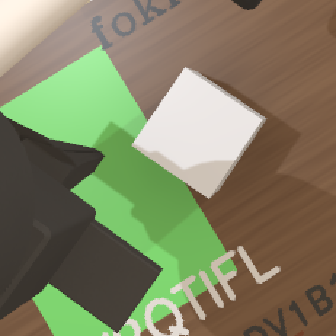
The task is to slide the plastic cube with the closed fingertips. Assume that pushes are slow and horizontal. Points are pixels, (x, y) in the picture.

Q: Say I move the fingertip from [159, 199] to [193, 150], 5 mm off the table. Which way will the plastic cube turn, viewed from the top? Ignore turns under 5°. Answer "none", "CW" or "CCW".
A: none
